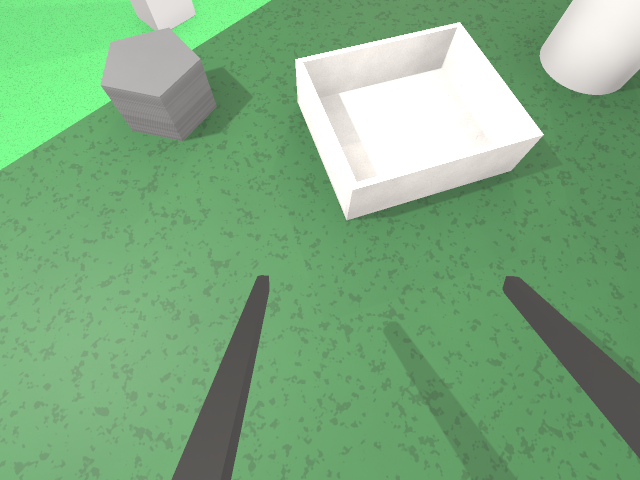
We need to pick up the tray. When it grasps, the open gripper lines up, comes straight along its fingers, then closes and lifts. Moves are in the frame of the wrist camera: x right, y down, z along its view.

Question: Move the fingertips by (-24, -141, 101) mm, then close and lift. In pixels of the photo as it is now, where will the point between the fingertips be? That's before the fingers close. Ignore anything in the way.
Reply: (320, 48)

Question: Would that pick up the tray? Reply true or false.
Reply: false
